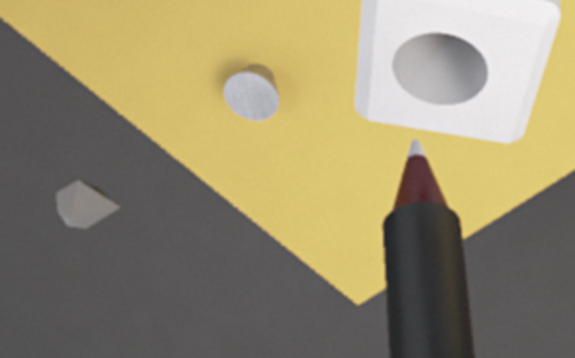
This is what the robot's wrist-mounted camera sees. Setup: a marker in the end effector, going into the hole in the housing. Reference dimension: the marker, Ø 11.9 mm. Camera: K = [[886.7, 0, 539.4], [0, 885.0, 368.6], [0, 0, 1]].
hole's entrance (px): (440, 70)
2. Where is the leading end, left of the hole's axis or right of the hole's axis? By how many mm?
3 mm left
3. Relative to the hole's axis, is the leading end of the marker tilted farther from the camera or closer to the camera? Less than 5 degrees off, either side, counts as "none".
none
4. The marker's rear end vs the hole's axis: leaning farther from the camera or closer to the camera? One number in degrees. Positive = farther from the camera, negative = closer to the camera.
0
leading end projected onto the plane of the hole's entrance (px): (415, 140)
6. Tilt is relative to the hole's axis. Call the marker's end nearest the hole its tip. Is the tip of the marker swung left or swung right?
It's swung left.
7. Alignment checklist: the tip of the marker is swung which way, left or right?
left
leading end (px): (415, 141)
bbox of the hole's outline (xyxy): [392, 32, 488, 105]
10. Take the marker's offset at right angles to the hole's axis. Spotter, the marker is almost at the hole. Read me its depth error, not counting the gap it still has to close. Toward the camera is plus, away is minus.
-15 mm
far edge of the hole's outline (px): (437, 104)
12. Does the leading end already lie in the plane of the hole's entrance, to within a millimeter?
yes
